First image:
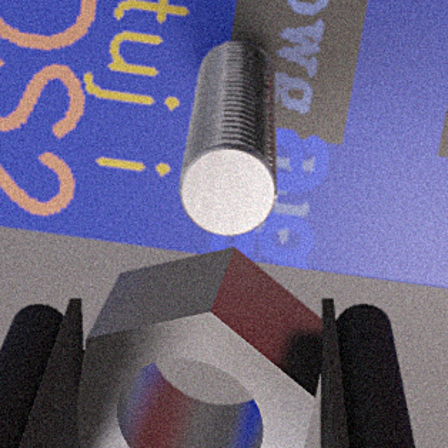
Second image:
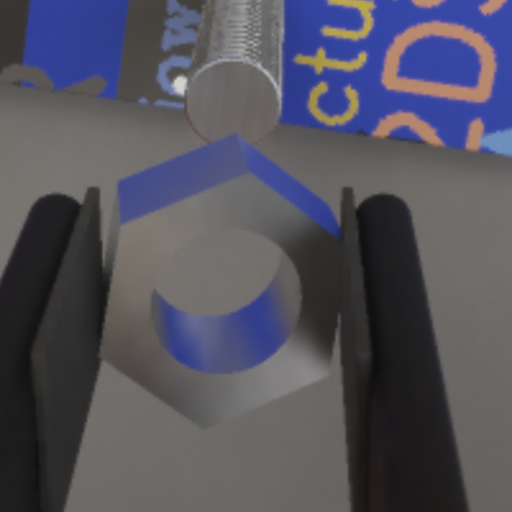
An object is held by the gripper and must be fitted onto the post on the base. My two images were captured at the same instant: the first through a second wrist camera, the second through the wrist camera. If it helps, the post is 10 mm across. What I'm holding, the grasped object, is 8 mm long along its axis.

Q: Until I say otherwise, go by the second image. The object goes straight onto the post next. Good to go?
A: No. Swing the object's tail end 9 deg to the left and 6 deg further from the camera, pivoting on its leading end. Then push it straight on.
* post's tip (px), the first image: (228, 192)
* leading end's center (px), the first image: (215, 347)
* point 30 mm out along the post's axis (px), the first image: (214, 358)
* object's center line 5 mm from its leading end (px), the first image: (200, 389)
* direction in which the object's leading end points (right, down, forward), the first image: [0.17, -0.33, 0.93]
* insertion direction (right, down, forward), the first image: [0.00, -0.25, 0.97]
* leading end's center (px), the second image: (213, 250)
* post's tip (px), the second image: (232, 104)
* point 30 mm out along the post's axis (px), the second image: (213, 260)
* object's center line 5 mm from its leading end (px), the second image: (221, 279)
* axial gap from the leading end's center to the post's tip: 28.5 mm
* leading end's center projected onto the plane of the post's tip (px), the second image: (232, 104)
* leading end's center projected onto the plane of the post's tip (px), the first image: (228, 192)

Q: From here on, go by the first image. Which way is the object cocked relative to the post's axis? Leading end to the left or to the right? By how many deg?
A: 9 deg right

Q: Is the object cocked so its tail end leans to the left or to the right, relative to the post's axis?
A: left

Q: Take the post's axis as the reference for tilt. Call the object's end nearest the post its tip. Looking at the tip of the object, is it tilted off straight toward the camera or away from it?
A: Toward

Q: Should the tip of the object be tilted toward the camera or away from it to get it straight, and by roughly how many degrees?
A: Away from the camera, 6°
